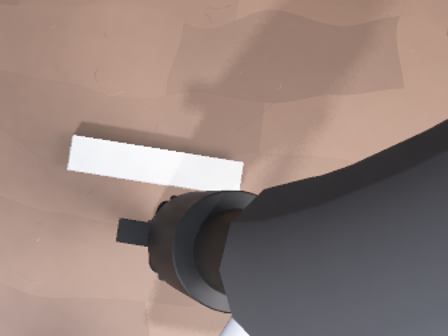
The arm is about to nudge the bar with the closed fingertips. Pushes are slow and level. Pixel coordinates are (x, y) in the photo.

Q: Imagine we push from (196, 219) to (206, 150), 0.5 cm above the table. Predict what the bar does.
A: It slides, and turns counterclockwise by about 30° (seen from above).
